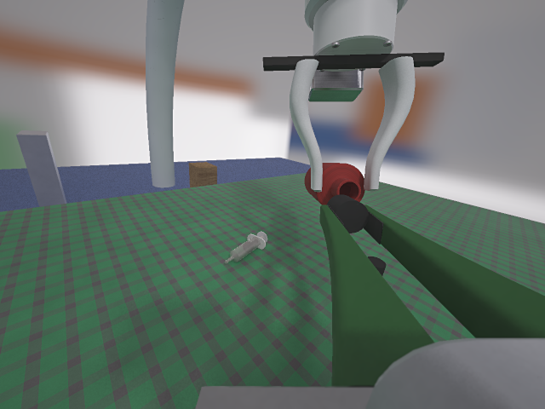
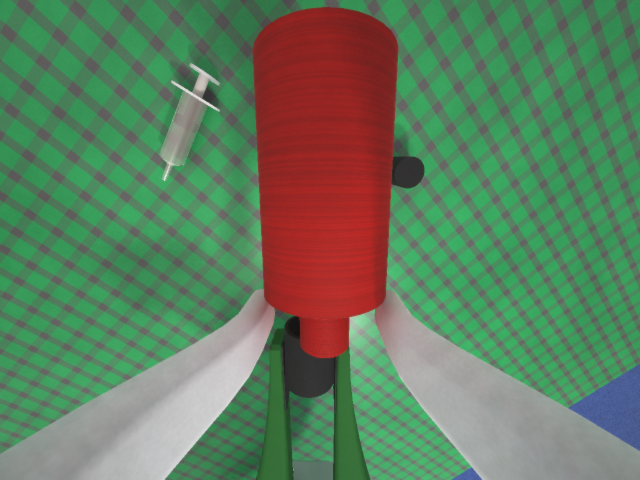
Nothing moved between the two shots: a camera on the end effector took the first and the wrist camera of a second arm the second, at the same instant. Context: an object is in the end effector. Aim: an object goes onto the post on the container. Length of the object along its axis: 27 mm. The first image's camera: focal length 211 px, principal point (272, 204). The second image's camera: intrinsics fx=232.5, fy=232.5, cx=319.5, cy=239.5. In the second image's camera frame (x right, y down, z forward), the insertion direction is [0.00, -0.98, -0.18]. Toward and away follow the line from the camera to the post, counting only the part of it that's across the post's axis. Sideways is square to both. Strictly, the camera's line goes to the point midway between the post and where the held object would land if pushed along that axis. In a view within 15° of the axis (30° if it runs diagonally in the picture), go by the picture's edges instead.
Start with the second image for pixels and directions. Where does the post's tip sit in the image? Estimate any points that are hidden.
(324, 342)
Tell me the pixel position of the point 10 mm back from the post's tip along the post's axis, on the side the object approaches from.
(324, 365)
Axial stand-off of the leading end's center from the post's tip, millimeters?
0.4 mm
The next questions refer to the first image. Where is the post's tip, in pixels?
(349, 191)
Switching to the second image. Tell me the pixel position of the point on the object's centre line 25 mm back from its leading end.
(309, 373)
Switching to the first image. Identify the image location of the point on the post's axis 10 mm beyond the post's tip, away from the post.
(353, 193)
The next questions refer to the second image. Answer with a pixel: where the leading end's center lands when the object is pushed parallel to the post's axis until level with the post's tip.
(310, 323)
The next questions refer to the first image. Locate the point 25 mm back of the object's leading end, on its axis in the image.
(350, 216)
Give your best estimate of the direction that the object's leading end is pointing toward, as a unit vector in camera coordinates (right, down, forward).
[0.03, -0.20, 0.98]
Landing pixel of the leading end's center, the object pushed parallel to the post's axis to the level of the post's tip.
(340, 208)
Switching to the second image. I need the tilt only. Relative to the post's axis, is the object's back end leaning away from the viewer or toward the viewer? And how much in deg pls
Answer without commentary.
0 degrees
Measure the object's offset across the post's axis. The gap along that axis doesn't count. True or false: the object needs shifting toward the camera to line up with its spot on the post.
True
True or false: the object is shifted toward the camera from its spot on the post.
False
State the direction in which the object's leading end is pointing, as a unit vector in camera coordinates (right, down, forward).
[0.02, -0.98, -0.18]
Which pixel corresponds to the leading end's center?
(310, 324)
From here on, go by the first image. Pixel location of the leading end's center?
(340, 208)
